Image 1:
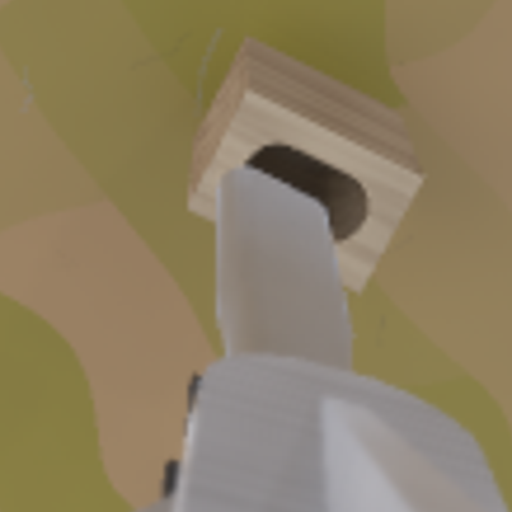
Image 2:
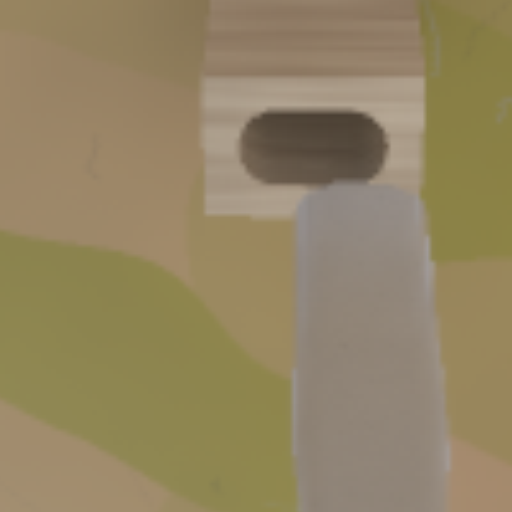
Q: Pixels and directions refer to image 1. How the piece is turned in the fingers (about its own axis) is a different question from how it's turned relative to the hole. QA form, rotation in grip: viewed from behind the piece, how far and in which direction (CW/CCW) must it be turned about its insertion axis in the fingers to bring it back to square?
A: 12° CCW
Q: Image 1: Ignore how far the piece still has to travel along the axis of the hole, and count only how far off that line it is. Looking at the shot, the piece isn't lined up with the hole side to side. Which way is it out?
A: Left
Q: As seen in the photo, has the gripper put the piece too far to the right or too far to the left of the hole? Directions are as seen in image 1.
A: It has put it too far to the left.
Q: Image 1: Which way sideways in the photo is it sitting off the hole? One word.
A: left
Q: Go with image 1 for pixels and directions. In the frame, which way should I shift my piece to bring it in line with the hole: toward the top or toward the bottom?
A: bottom
